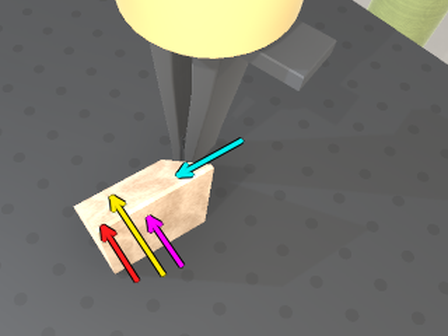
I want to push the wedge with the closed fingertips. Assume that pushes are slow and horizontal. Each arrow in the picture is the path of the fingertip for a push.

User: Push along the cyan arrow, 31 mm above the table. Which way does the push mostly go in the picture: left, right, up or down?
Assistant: left

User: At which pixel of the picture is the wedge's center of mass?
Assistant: (143, 208)

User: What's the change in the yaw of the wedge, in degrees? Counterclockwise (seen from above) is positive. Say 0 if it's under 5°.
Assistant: 0
